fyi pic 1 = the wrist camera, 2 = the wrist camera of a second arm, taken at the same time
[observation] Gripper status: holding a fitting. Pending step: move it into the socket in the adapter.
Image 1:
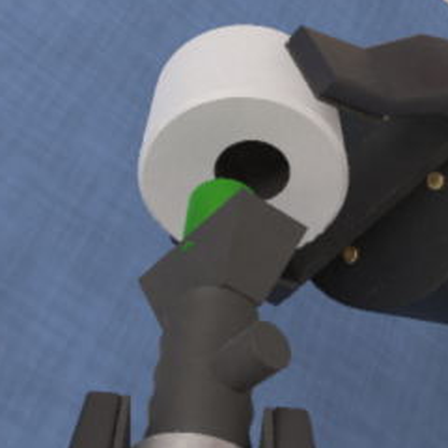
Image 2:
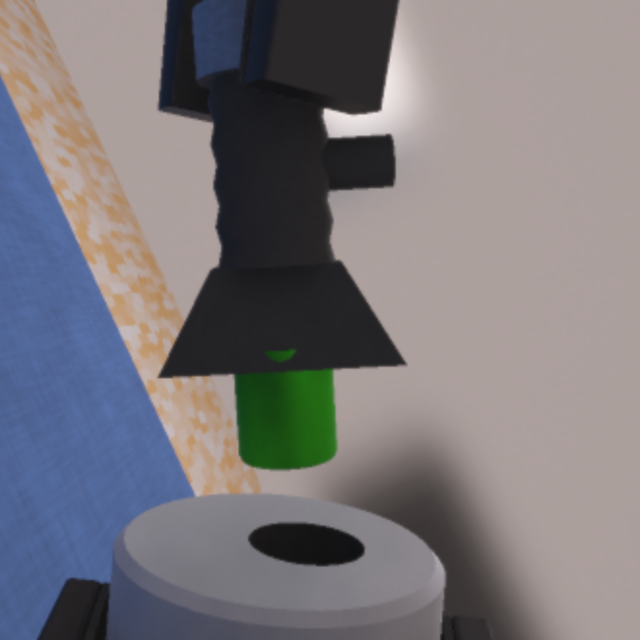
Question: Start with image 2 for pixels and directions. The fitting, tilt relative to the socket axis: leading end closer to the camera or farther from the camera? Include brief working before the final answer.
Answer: If it were straight, the fitting would be seen about 76° from end-on
It's seen about 73° from end-on
Its back end leans 76 - 73 = 3° closer to the camera, so its leading end points farther from the camera
Answer: farther
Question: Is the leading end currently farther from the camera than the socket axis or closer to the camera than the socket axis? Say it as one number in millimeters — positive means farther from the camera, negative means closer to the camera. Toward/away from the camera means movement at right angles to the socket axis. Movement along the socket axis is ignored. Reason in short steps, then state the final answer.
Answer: Image 2: leading end at x=288, y=455, socket at x=306, y=542
Image 1: leading end at x=224, y=203, socket at x=252, y=172
Let g be the gap along the axis, d the offset away from image 2's camera, and s the offset to the right in image 2
s ≈ -3.9 mm
In image 2 it looks 12.5 mm out along the axis: 0.94 g + 0.34 d + 0.01 s = 12.5
In image 1 it looks -5.9 mm across the axis (right is positive): -0.78 d + 0.63 s = -5.9
Solving: g = 11.7 mm, d = 4.4 mm
Answer: 4.4
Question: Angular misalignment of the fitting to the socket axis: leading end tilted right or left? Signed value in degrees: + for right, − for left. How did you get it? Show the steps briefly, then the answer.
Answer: Leading end at x=288, y=455
50 mm back along its center line: x=269, y=132
If it were straight, that would be at x=314, y=135
The difference has a component of 44.6 px left
At about 6.5 px/mm, that's 44.6 / 6.5 = 6.9 mm
Its back end leans asin(6.9 / 50) = 8° that way, so its leading end points right
Answer: 8
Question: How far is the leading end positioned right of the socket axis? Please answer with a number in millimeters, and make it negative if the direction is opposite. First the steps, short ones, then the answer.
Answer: Leading end at x=288, y=455, socket at x=306, y=542
Gap along the axis ≈ 11.7 mm
Pushed straight in, it lands at x=282, y=529
Its miss has a component of 25.2 px left
Scale that way ≈ 6.55 px/mm
Offset = 25.2 / 6.55 = 3.8 mm
Answer: -3.8
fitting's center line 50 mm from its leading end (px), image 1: x=199, y=420
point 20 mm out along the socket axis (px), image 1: x=251, y=227
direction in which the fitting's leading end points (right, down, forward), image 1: [0.12, -0.62, 0.78]
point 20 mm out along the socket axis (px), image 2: x=317, y=409
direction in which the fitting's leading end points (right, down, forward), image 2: [0.06, 1.00, 0.05]
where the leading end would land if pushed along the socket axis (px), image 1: x=226, y=172
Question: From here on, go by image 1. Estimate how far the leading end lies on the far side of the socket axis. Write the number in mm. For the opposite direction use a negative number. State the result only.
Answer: 0.3
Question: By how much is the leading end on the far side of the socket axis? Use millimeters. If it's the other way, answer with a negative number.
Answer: 0.3
